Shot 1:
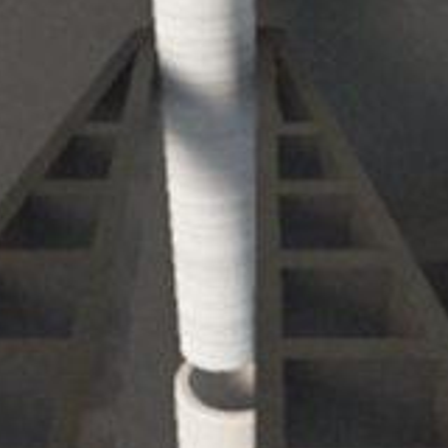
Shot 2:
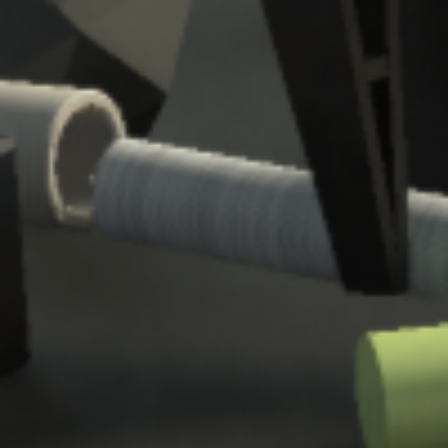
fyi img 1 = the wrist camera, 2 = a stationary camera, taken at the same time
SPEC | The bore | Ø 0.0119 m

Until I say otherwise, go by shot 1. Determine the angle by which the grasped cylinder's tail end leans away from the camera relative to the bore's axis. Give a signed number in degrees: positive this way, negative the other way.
4
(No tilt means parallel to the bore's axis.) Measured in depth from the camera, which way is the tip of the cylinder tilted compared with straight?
Toward the camera
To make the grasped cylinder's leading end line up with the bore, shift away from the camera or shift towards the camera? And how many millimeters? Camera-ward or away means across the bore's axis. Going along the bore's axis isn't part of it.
3 mm towards
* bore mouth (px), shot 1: [236, 378]
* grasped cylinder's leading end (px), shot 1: [225, 346]
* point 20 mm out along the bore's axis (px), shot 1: [231, 253]
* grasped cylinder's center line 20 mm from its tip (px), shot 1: [217, 215]
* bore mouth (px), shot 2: [88, 161]
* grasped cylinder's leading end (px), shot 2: [116, 188]
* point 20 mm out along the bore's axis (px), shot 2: [229, 176]
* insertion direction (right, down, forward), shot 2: [-0.82, -0.21, 0.53]
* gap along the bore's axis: 3 mm
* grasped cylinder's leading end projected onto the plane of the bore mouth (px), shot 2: [97, 186]
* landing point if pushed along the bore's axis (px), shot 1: [226, 362]
